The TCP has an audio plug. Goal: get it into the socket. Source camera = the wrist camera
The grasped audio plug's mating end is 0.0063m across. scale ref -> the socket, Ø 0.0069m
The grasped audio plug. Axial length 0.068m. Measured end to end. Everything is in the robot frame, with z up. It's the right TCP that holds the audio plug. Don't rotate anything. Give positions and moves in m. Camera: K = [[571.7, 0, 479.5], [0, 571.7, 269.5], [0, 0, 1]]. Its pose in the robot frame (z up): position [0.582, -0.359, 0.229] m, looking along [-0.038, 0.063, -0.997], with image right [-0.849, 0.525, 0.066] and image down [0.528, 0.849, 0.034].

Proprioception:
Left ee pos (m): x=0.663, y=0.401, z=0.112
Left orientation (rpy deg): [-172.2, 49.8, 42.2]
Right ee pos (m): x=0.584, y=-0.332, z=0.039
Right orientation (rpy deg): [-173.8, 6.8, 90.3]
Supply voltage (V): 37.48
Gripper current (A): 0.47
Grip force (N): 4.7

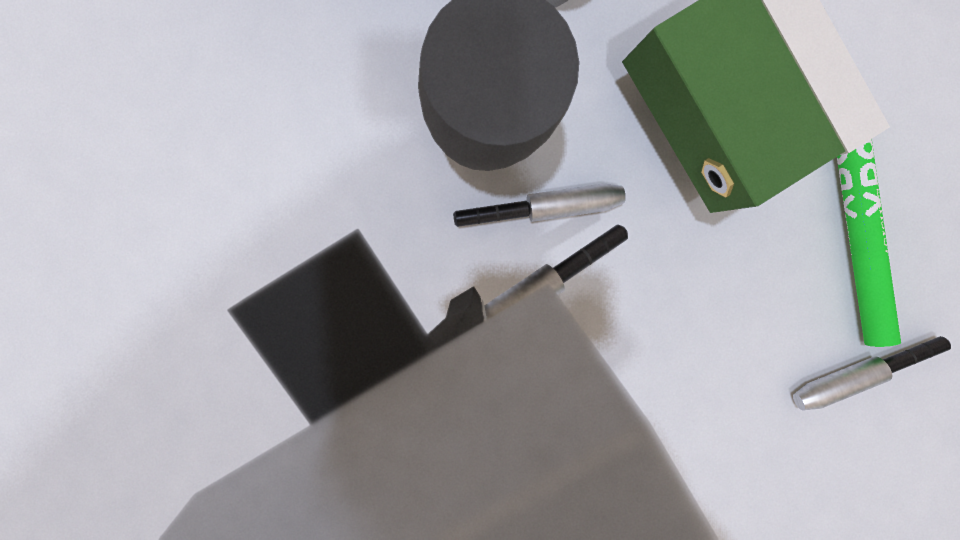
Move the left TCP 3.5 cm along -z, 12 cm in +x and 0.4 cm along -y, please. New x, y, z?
x=0.783, y=0.397, z=0.077
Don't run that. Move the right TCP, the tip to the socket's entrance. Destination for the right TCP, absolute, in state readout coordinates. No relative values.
x=0.551, y=-0.331, z=0.046
